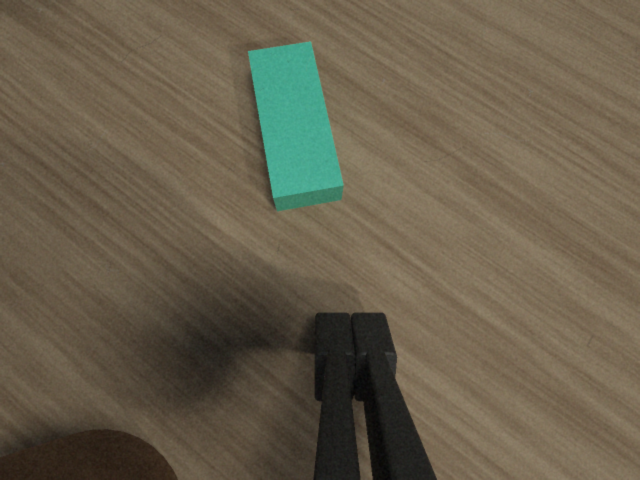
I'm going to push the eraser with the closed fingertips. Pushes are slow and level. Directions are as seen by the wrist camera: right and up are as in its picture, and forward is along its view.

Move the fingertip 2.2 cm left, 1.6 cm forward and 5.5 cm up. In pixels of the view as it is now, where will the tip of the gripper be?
(284, 171)

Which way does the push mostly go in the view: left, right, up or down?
up

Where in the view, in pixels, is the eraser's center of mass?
(294, 125)

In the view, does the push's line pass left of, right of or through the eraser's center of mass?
Left of it

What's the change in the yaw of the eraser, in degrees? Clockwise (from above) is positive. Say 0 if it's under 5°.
12
